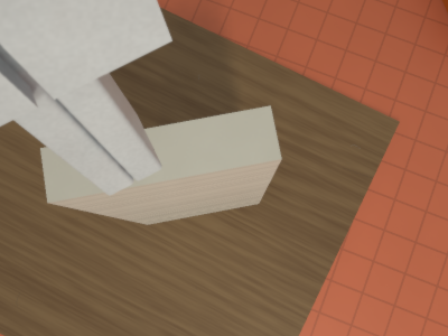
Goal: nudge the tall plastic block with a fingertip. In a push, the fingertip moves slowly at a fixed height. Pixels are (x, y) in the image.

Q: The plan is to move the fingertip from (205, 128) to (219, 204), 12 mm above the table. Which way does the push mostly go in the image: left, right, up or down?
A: down

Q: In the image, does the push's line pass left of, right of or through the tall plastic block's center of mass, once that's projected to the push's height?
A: Right of it

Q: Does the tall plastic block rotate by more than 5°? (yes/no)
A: yes
